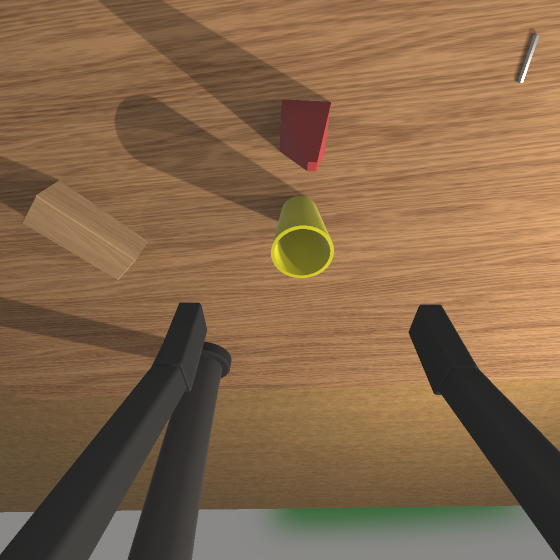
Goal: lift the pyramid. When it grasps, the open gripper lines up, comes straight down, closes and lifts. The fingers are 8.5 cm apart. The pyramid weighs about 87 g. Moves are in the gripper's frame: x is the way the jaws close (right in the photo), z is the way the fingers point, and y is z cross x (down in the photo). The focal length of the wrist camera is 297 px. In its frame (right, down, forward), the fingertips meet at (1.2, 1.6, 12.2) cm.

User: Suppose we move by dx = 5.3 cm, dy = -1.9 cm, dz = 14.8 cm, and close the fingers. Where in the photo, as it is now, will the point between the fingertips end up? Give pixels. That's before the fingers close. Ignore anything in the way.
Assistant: (368, 157)

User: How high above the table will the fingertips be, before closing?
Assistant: 9.1 cm

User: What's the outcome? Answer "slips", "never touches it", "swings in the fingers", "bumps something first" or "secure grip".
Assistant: bumps something first

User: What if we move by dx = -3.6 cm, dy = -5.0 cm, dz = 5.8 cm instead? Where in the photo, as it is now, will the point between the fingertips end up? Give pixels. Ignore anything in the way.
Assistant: (228, 147)

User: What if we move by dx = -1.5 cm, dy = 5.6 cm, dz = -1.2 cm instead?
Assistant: (272, 413)
